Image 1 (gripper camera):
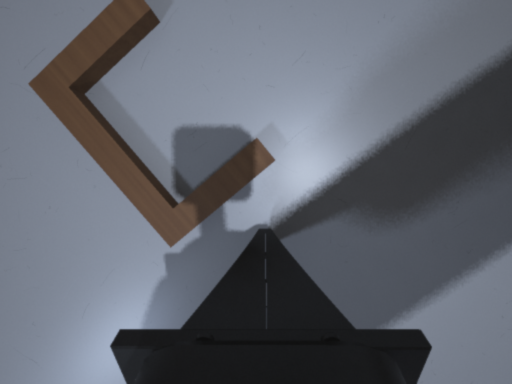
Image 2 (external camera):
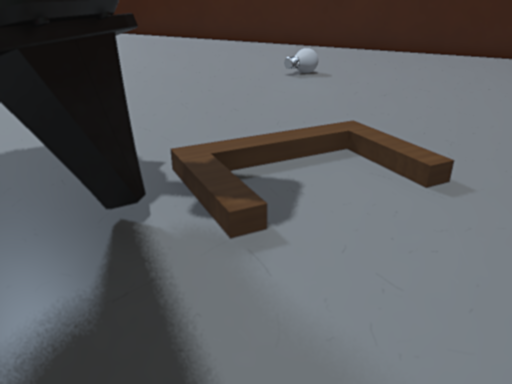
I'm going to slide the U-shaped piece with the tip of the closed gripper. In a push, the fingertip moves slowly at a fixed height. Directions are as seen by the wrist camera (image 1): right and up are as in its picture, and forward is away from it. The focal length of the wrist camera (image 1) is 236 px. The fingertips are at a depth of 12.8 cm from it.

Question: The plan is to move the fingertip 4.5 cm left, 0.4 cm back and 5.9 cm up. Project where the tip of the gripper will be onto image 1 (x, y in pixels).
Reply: (180, 129)

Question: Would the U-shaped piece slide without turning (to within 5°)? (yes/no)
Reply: no

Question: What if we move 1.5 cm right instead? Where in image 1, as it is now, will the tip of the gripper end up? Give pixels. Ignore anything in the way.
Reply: (292, 239)
